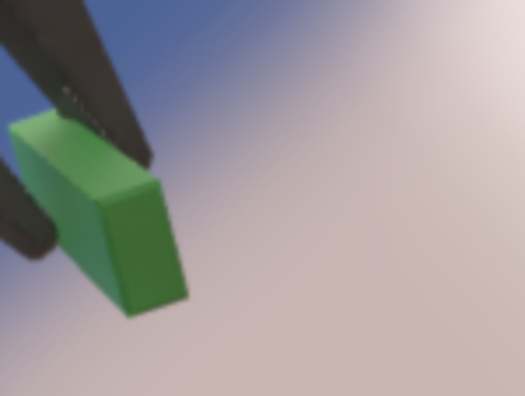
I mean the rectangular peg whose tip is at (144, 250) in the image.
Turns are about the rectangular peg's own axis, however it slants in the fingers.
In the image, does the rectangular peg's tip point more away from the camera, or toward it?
Toward
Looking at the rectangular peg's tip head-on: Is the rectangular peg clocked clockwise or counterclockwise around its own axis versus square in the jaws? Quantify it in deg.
18° clockwise
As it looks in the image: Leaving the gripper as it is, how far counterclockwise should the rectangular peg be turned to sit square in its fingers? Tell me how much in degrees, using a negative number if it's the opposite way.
18
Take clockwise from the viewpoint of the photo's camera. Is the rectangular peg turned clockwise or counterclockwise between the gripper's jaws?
Clockwise
